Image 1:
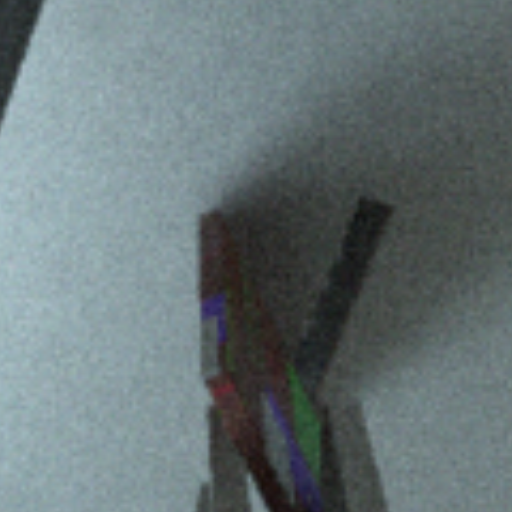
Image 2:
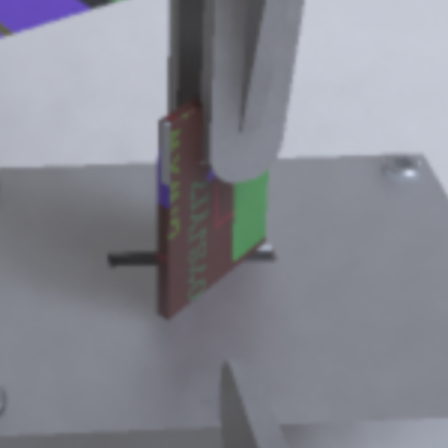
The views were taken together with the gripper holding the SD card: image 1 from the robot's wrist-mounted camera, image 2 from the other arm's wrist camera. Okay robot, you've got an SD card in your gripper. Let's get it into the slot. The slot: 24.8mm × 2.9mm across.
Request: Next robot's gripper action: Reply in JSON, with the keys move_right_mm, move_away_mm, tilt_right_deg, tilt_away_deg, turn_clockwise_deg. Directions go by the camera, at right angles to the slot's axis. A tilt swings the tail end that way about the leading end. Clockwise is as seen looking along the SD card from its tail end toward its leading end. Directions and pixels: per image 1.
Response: {"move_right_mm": 6.2, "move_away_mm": 0.3, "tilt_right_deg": -2, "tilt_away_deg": 0, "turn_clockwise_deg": 44}
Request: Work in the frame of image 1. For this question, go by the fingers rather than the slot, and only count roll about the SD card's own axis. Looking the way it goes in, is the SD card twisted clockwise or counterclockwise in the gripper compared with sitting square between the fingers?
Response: It's twisted counterclockwise in the gripper.
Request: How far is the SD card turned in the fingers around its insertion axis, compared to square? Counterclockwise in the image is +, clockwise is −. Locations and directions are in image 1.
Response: 24.2°
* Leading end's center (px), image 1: (261, 322)
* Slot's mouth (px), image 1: (327, 321)
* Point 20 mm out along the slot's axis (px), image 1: (339, 429)
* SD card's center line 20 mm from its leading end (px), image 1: (272, 428)
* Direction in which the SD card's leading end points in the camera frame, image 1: [0.01, -0.22, 0.98]
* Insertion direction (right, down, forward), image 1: [0.05, -0.23, 0.97]
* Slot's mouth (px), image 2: (191, 256)
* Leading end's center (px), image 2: (212, 278)
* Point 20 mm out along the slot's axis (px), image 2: (197, 144)
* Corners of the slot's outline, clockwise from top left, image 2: (109, 253), (270, 247), (274, 259), (111, 265)
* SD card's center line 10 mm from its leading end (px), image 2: (214, 222)
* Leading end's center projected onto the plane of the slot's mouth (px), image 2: (212, 280)
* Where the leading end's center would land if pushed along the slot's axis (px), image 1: (261, 321)
